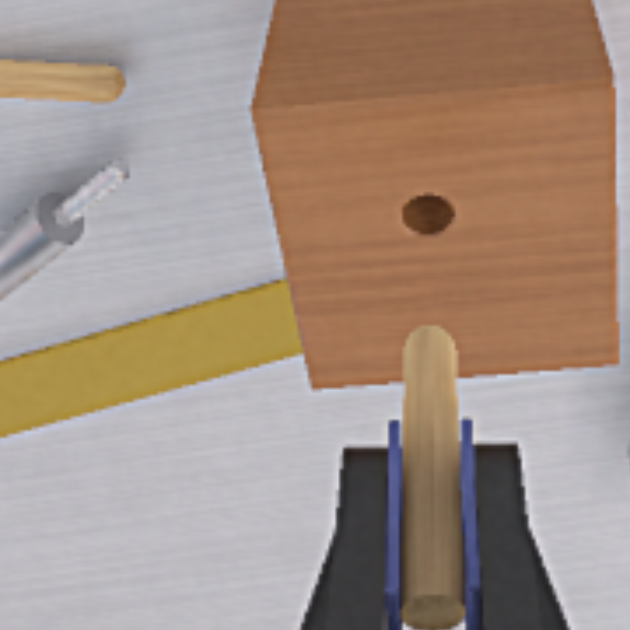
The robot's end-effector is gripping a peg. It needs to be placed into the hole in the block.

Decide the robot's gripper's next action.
It's lined up and straight, so push it straight in.
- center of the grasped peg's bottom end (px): (429, 332)
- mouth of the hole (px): (428, 216)
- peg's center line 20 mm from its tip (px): (431, 479)
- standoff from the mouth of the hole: 20.8 mm
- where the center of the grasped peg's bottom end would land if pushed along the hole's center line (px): (428, 214)
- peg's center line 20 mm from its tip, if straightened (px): (431, 480)
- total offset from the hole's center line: 0.4 mm
